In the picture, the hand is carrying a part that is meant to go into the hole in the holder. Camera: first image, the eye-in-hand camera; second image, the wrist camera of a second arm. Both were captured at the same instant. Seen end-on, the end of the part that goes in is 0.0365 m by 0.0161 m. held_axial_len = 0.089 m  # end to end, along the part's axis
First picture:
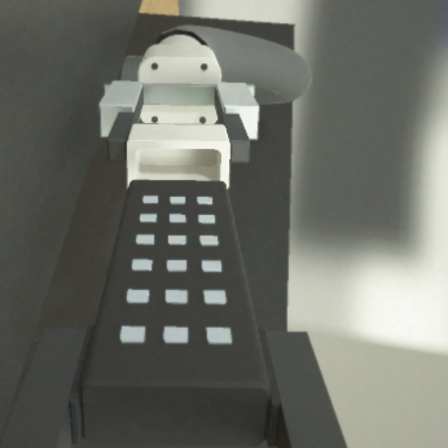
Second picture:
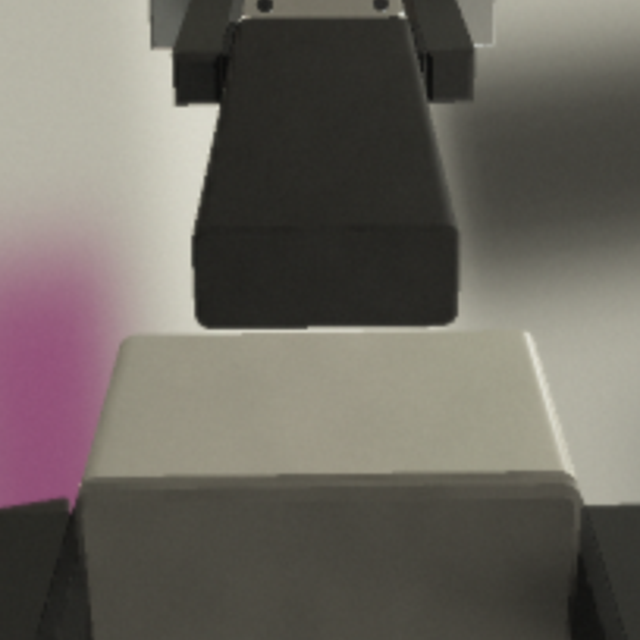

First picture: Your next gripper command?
It's lined up and straight, so guide it straight in.
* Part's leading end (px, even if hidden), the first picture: (177, 198)
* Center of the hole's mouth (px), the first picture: (178, 166)
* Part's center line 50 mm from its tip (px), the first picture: (176, 285)
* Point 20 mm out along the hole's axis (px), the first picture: (177, 187)
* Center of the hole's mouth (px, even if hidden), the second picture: (327, 424)
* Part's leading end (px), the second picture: (326, 280)
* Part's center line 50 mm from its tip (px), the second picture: (324, 128)
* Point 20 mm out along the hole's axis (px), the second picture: (326, 320)
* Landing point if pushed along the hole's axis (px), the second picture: (327, 424)
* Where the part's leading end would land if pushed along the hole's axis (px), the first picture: (178, 166)
